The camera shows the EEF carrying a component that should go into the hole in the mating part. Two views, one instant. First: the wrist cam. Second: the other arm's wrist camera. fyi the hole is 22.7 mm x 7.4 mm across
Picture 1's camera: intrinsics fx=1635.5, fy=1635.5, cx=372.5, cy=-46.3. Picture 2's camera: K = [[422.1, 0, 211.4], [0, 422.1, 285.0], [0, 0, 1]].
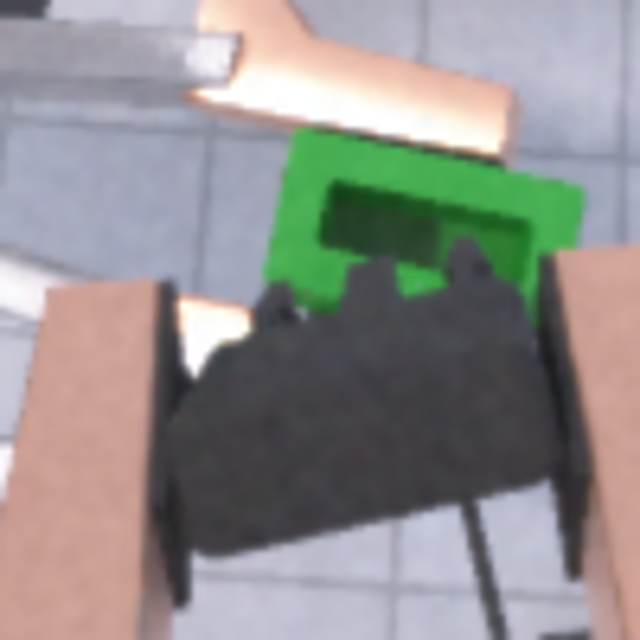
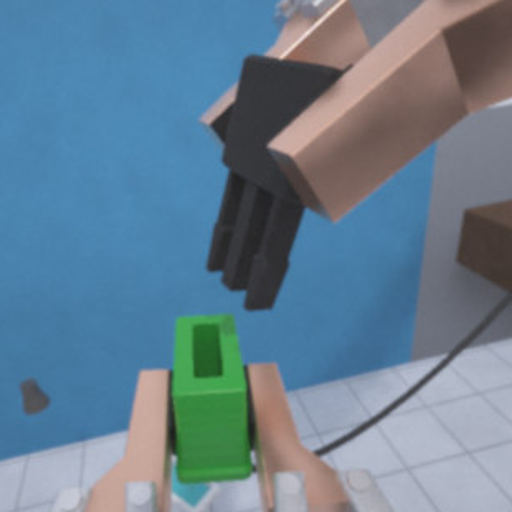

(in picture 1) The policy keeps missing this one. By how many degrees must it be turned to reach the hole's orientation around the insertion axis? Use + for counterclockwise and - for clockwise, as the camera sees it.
-25°
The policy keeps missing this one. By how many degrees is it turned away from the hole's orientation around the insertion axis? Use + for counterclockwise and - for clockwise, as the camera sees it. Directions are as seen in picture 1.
25°
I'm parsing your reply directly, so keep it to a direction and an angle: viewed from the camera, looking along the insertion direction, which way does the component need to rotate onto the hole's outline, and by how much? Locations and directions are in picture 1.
clockwise 25°
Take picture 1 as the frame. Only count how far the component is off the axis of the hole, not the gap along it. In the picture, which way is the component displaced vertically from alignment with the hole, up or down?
Down
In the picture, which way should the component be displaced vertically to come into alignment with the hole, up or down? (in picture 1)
Up
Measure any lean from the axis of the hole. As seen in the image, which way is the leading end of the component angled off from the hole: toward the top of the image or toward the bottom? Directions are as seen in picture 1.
top
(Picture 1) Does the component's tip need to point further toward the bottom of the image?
Yes
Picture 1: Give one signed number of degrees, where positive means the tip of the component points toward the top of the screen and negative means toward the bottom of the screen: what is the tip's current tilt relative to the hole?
15
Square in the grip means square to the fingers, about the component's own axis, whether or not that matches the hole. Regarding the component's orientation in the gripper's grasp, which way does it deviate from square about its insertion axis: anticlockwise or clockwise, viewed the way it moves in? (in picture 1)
Anticlockwise
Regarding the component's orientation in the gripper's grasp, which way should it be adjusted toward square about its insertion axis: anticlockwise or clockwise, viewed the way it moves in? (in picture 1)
Clockwise
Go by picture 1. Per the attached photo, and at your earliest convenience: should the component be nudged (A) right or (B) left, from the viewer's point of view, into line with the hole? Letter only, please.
A
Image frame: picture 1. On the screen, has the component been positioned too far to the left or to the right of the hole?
It has been positioned too far to the left.
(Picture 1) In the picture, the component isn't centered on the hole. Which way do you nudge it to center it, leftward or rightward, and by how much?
Rightward, 5.0 mm
